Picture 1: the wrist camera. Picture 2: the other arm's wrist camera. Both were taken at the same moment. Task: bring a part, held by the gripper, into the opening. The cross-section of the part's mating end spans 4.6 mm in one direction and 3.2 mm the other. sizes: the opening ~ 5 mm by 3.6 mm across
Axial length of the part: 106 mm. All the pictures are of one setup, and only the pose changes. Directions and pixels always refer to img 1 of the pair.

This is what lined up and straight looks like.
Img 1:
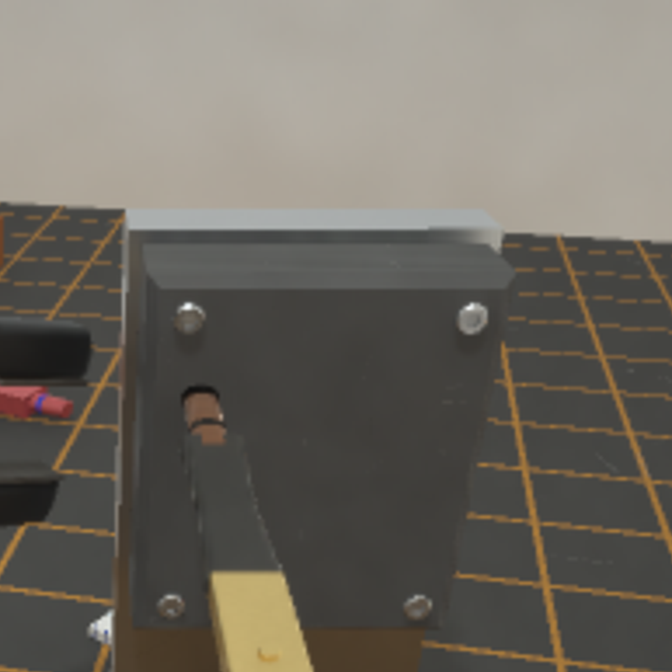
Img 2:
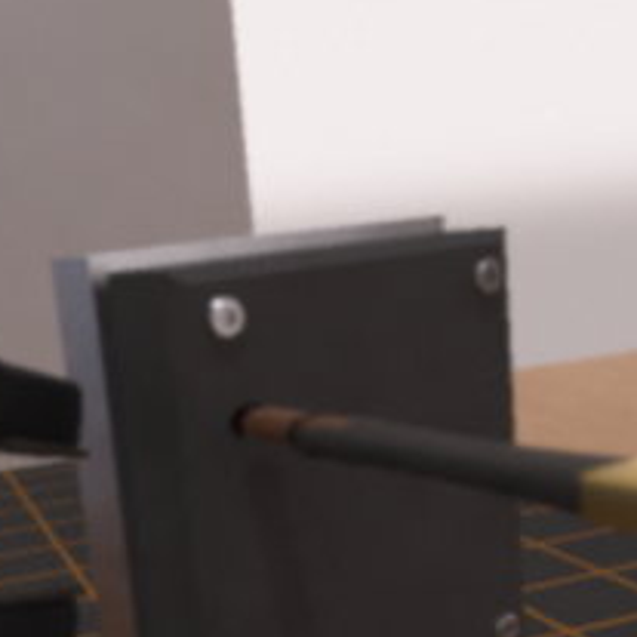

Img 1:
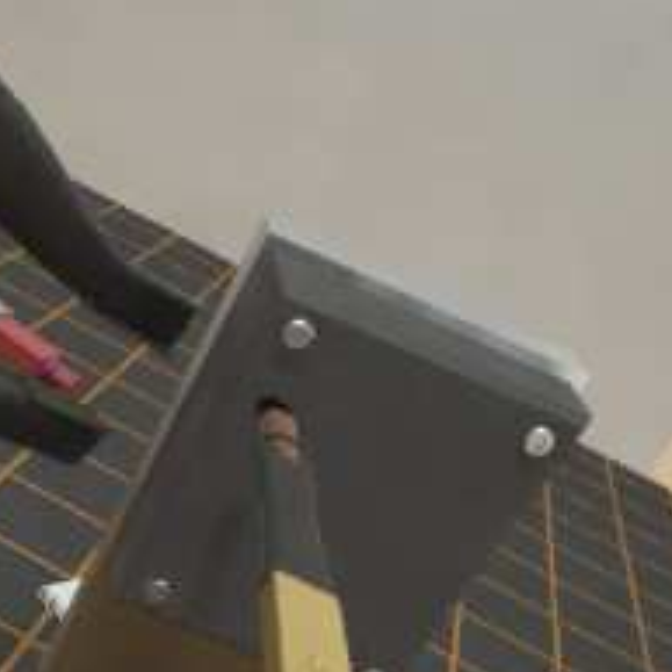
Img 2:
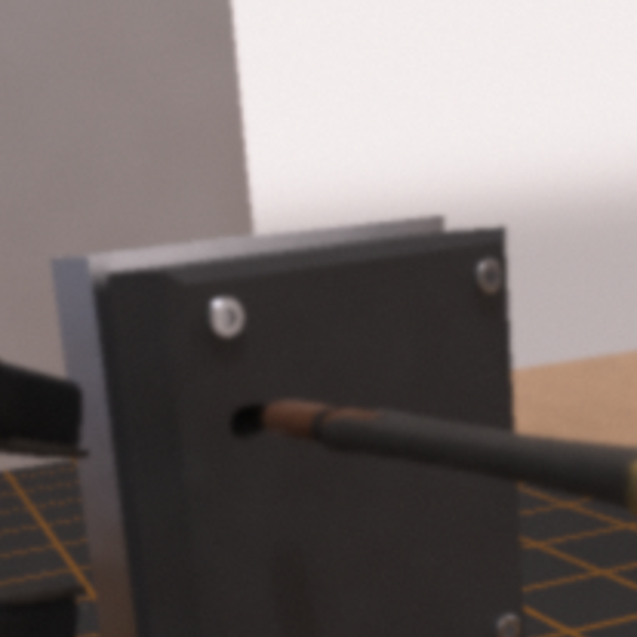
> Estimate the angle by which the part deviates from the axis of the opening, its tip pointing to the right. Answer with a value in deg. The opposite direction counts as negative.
0.0
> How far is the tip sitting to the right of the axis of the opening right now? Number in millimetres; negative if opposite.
+0.6

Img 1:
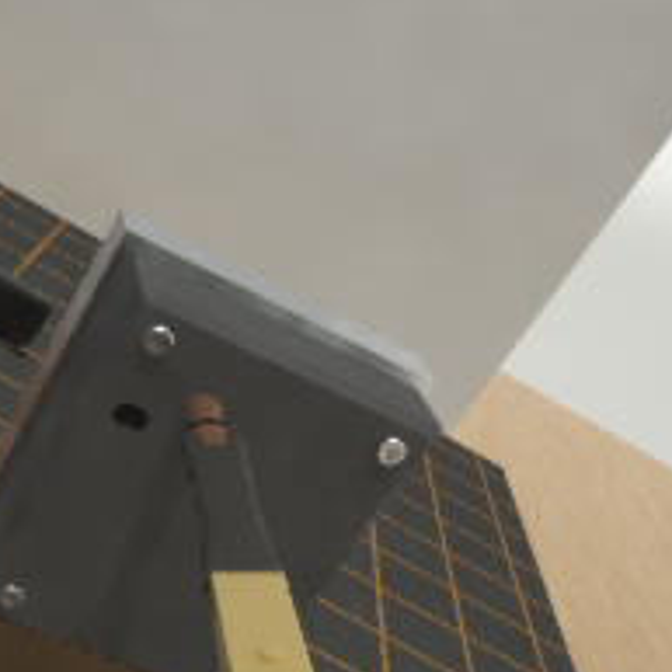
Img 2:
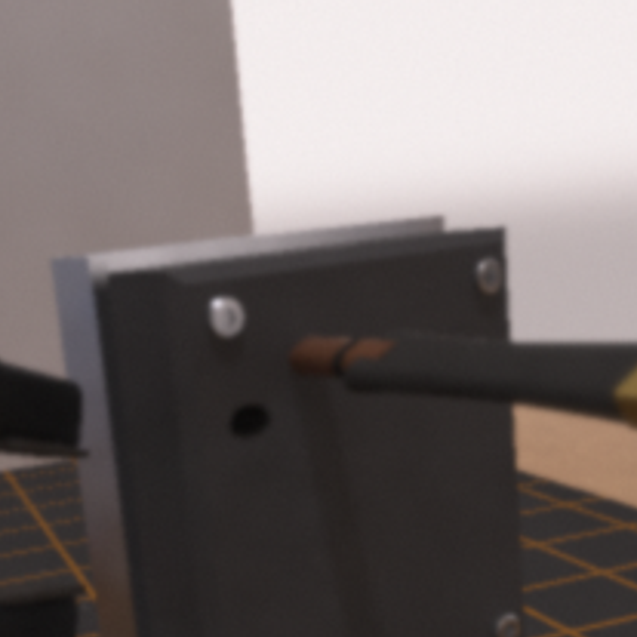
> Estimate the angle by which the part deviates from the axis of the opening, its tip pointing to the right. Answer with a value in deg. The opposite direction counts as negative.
+1.0
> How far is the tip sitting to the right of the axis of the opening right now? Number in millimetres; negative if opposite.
+9.6

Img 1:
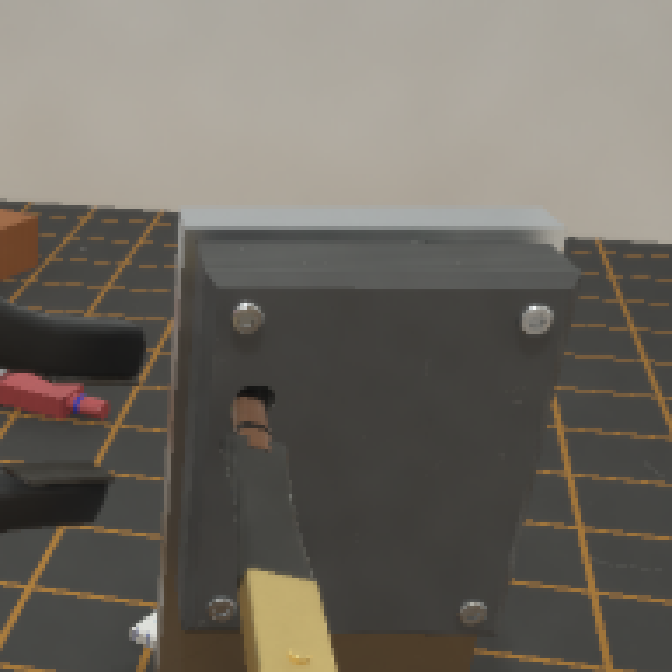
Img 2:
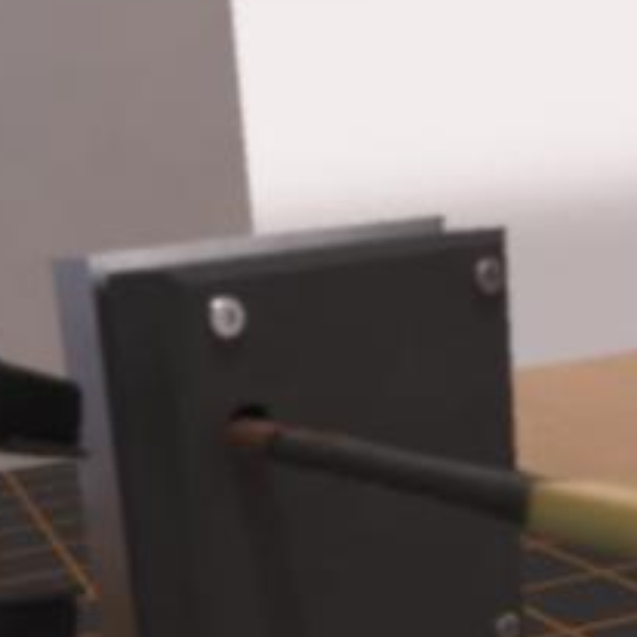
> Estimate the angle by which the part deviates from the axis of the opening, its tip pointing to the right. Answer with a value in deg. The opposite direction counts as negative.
+2.3
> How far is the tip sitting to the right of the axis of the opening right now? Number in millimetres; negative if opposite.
-1.4

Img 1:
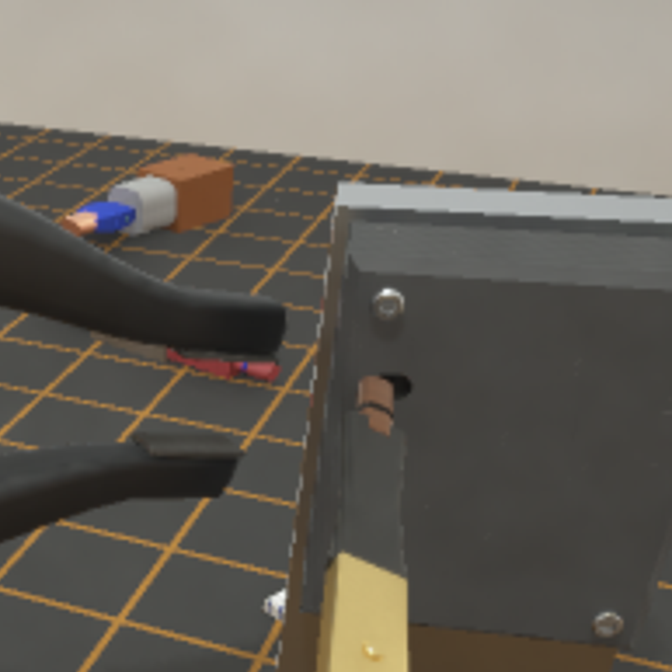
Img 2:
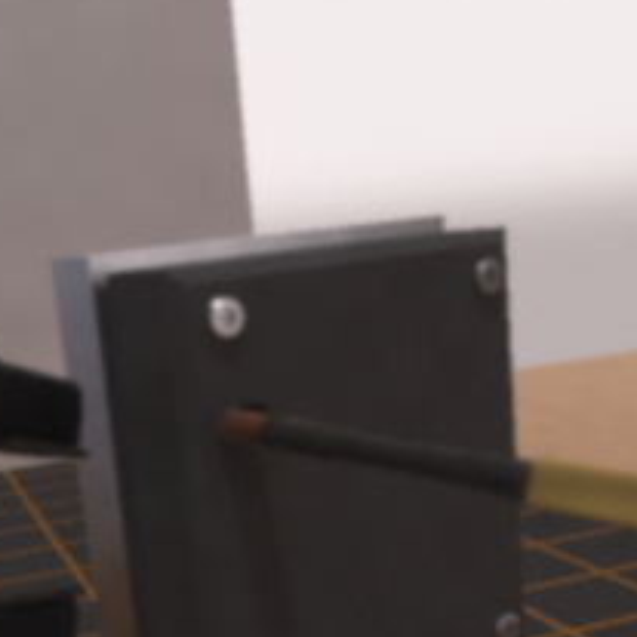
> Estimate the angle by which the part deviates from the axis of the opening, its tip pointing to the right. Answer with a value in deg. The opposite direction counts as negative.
+1.8
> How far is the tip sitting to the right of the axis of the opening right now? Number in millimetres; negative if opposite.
-2.0
